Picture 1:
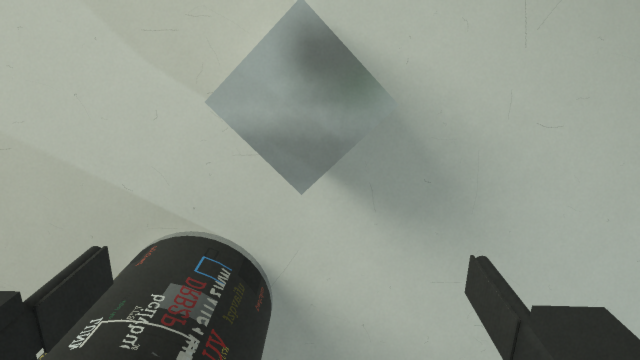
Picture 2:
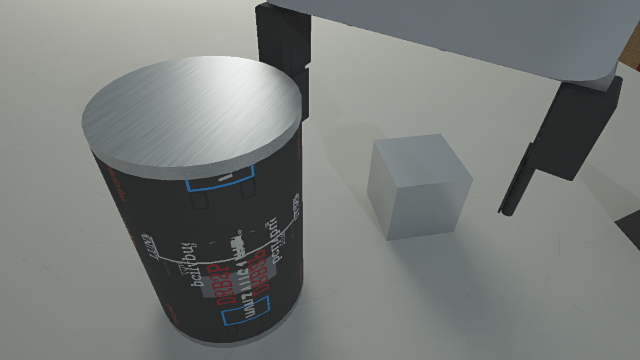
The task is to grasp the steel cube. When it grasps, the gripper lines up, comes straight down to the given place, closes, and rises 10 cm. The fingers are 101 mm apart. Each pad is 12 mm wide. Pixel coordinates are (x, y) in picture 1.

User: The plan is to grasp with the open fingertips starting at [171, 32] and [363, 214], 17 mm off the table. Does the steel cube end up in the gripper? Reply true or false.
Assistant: true
